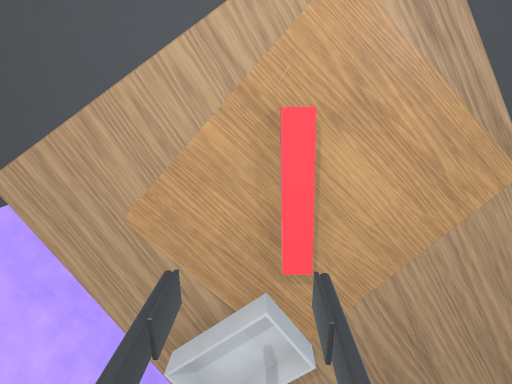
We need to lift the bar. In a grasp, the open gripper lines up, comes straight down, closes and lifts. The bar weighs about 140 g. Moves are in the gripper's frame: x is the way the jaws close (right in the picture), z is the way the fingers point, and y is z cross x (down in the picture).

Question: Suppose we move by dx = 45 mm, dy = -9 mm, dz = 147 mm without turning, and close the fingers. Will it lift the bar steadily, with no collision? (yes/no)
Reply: yes
